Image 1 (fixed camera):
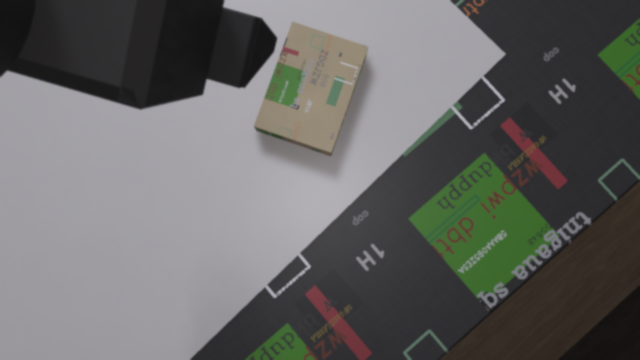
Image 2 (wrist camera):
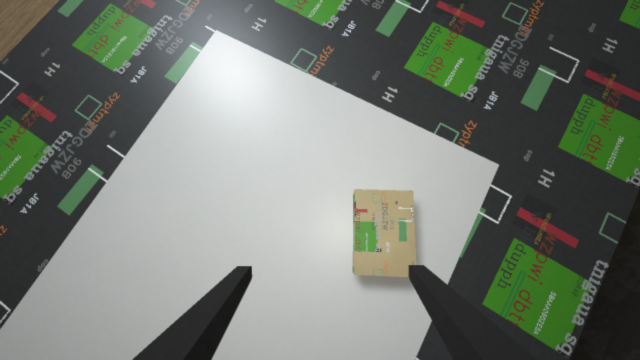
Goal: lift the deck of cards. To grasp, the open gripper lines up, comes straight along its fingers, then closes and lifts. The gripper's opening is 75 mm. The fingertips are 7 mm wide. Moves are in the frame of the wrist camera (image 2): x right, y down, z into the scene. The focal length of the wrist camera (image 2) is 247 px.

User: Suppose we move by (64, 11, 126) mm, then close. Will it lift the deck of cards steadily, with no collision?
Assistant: Yes

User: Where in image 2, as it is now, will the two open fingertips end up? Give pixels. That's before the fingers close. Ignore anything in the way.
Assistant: (351, 235) and (427, 234)
